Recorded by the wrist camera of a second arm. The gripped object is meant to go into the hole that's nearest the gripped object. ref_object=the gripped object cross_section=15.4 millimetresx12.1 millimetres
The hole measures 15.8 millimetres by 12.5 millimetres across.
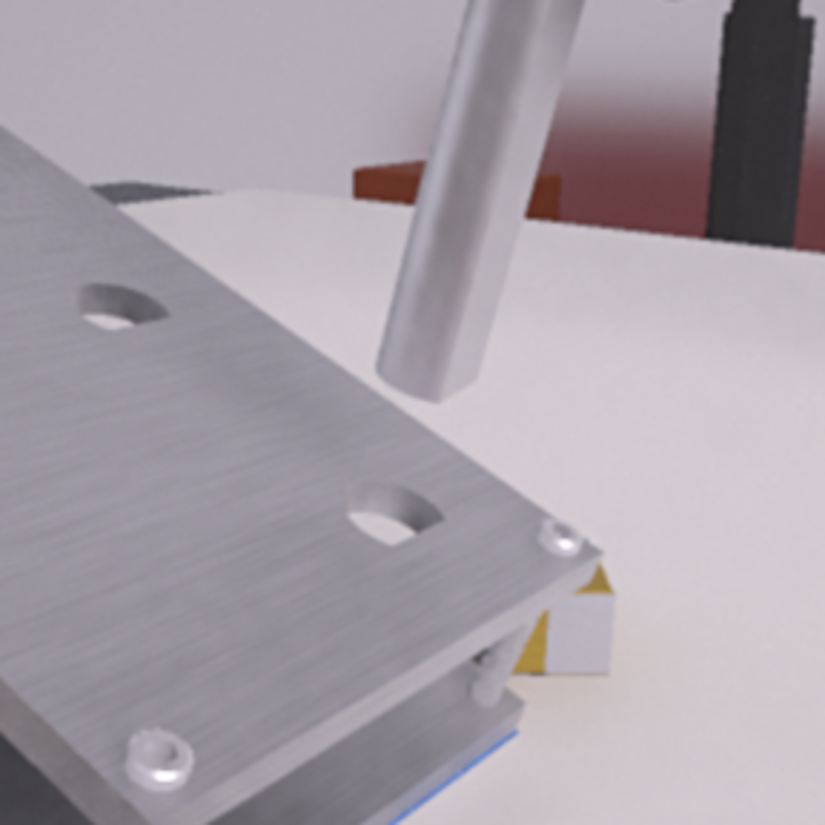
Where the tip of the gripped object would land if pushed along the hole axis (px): (380, 500)
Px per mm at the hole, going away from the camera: 3.7
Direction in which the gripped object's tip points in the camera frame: [-0.24, 0.90, 0.37]

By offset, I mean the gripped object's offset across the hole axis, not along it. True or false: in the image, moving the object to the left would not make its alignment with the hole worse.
False

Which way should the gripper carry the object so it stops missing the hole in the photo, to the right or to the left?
It should carry it to the right.

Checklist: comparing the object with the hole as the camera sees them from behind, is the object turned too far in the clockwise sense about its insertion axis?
No

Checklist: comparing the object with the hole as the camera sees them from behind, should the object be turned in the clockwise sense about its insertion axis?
Yes
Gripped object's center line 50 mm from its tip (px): (529, 12)

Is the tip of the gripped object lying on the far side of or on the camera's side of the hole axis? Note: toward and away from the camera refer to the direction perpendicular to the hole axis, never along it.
Far side
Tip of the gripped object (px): (430, 379)
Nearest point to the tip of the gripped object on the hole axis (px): (445, 392)

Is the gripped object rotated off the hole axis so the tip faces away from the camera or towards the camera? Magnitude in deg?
Towards, 3.4°
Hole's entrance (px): (395, 514)
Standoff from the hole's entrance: 20 mm

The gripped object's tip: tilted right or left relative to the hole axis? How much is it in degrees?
Right, 6.5°

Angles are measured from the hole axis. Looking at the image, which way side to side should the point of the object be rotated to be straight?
Left
